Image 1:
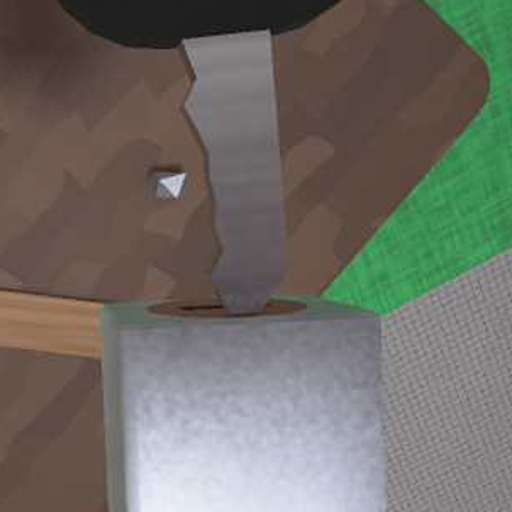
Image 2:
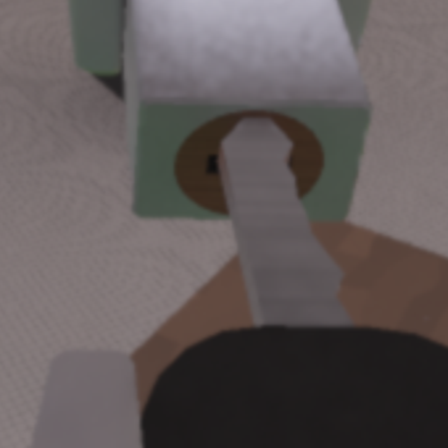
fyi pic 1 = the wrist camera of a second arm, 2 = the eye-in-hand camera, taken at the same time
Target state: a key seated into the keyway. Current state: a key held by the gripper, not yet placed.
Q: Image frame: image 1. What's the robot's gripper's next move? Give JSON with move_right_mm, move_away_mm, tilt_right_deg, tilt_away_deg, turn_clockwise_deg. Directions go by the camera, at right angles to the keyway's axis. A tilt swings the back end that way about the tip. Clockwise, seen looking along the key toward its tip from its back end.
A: {"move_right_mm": -1.3, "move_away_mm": 4.5, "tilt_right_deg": 3, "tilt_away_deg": 1, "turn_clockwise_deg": -4}
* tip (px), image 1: x=241, y=311
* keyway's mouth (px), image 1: x=224, y=307
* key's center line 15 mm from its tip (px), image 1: x=225, y=116
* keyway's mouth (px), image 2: x=248, y=165
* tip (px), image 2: x=254, y=127
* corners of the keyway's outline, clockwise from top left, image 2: x=207, y=154, x=292, y=155, x=288, y=175, x=205, y=174
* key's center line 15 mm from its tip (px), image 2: x=294, y=271
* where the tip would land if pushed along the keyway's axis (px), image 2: x=254, y=125
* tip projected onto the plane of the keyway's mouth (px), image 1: x=241, y=314
